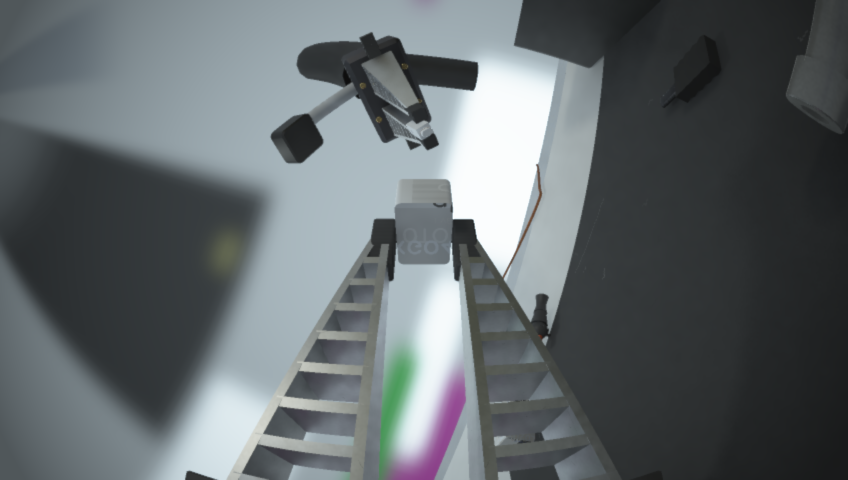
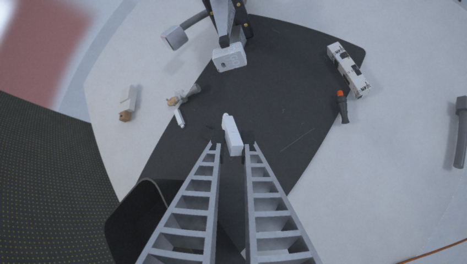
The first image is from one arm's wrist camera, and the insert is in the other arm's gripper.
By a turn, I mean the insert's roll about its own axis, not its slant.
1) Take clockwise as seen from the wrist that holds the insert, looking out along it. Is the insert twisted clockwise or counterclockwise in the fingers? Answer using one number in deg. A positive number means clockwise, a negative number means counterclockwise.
7
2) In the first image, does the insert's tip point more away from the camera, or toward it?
toward
